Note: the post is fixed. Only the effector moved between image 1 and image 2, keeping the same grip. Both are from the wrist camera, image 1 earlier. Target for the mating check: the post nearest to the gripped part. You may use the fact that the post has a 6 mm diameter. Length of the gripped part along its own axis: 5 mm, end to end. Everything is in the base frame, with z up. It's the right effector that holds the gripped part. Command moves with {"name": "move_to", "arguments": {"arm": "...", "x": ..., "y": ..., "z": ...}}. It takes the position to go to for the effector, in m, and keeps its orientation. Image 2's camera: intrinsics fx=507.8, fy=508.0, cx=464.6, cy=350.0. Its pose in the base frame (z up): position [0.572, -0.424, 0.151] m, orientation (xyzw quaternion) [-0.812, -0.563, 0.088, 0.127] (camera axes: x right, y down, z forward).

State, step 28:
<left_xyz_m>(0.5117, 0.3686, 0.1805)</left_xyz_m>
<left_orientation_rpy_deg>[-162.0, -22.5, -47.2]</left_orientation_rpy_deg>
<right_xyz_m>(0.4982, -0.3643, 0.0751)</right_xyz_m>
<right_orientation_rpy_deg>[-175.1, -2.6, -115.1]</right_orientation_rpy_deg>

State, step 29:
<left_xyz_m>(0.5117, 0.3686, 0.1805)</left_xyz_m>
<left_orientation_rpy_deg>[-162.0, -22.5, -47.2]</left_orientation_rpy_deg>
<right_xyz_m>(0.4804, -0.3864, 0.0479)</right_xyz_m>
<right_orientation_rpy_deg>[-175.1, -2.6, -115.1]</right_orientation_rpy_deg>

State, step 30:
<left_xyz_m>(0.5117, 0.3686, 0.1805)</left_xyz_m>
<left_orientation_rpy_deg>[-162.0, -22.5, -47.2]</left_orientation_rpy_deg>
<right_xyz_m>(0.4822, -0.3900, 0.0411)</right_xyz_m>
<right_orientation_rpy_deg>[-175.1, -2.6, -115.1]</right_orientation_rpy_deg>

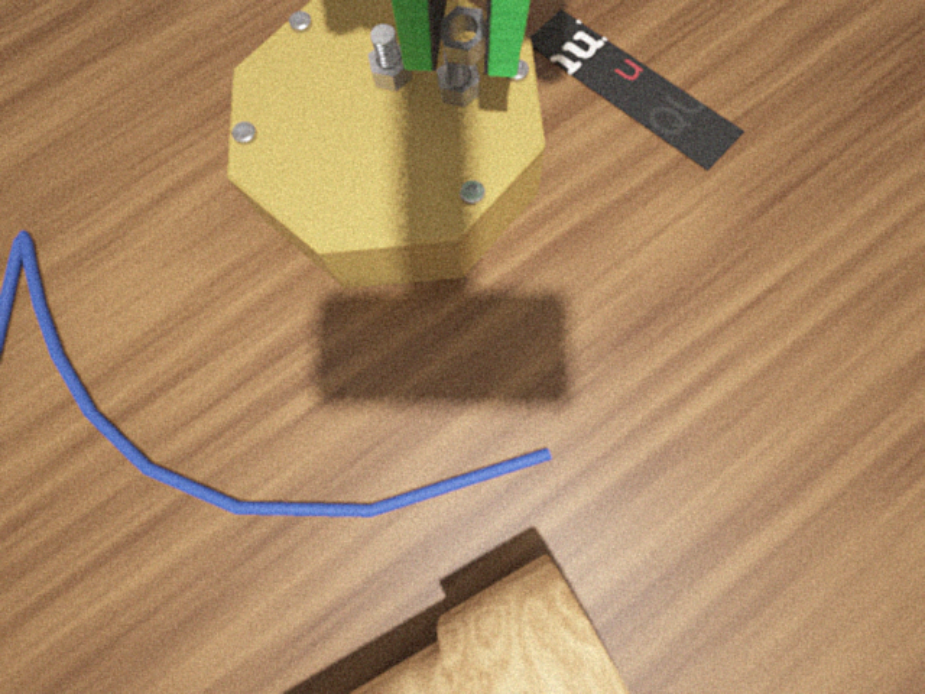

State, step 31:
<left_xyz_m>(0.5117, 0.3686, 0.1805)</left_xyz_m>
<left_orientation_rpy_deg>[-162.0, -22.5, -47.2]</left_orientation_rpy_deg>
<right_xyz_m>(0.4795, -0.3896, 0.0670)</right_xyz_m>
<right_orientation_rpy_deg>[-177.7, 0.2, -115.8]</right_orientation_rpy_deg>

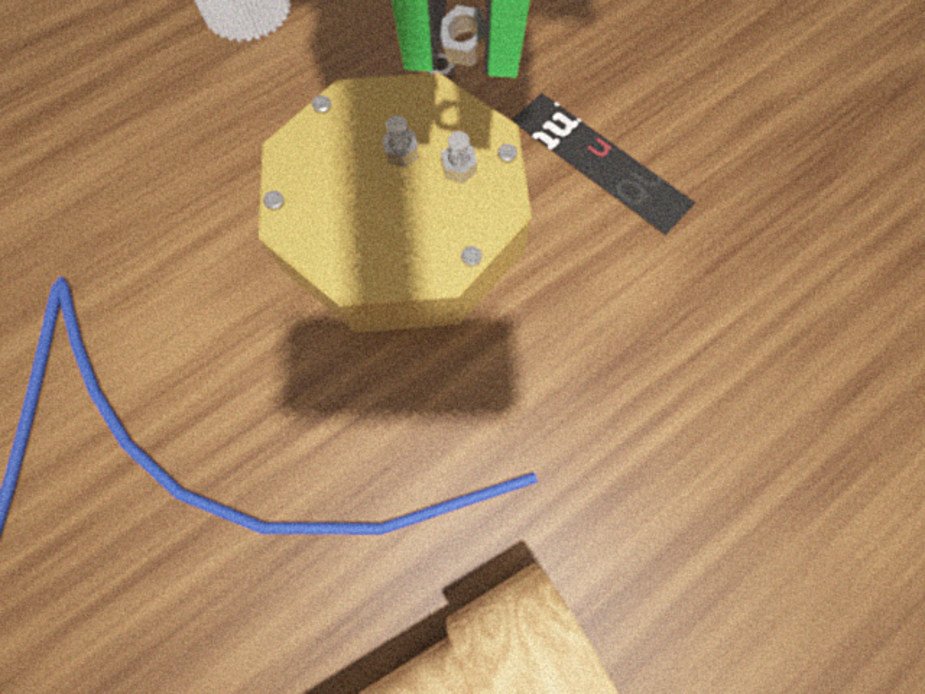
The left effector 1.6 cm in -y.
{"name": "move_to", "arguments": {"arm": "left", "x": 0.5117, "y": 0.3526, "z": 0.1805}}
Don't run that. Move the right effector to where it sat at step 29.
{"name": "move_to", "arguments": {"arm": "right", "x": 0.4804, "y": -0.3864, "z": 0.0479}}
